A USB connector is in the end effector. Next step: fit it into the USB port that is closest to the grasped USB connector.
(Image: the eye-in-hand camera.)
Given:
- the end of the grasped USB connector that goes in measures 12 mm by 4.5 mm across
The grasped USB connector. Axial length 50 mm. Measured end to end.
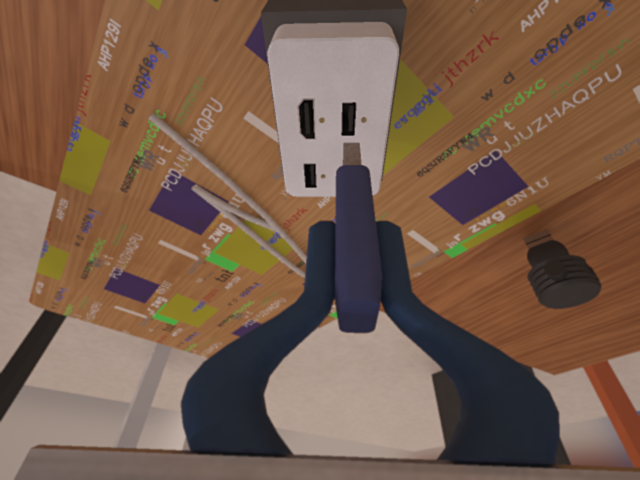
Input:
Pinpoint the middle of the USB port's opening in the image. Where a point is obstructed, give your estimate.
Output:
[348, 119]
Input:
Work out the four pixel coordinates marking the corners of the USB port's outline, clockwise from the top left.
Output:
[341, 102], [356, 102], [354, 135], [341, 136]
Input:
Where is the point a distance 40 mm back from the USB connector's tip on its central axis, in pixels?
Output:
[356, 275]
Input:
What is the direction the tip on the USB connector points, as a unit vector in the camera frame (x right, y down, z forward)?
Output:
[0.04, -0.74, 0.67]
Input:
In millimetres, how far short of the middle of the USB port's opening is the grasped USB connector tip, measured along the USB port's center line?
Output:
29.1 mm
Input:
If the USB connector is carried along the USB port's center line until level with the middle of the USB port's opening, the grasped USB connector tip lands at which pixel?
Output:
[348, 112]
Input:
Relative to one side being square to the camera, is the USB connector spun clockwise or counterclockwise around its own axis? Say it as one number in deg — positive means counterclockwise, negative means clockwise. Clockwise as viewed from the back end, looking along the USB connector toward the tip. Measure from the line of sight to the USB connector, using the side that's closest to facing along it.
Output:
-5
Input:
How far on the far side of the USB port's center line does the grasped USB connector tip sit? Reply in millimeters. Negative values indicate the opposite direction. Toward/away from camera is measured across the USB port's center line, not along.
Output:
-2.7
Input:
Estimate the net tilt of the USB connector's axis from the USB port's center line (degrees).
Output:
0 deg
